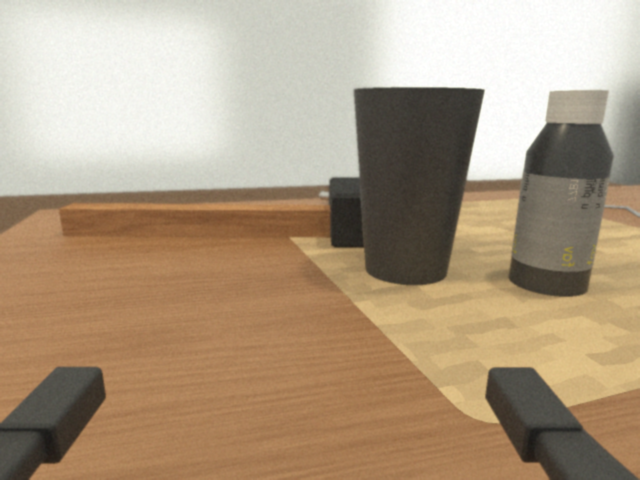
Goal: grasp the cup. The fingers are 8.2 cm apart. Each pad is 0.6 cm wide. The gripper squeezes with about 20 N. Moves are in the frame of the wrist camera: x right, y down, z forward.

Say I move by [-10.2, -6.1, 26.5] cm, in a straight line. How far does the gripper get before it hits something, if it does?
About 17.6 cm
